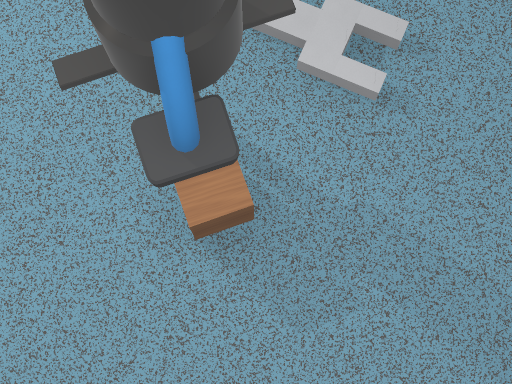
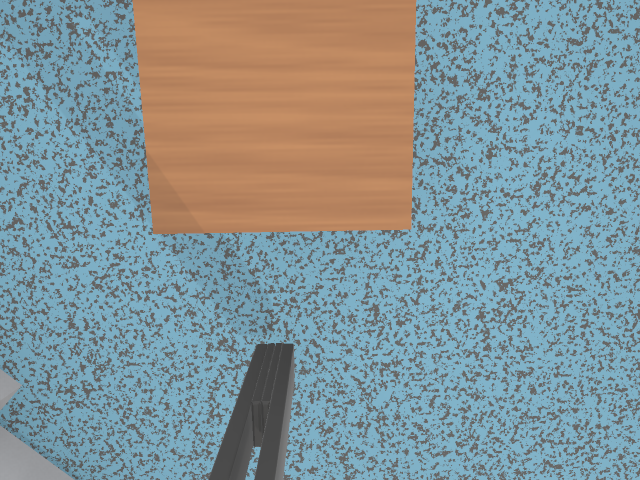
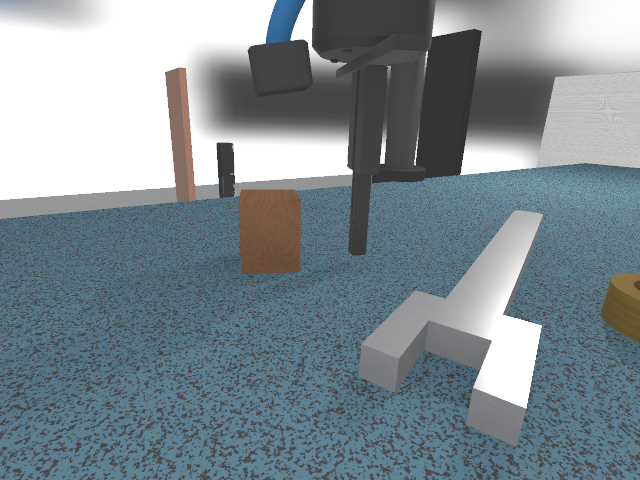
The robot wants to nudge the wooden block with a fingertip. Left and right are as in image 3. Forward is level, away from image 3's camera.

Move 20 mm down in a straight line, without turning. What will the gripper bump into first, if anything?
The table
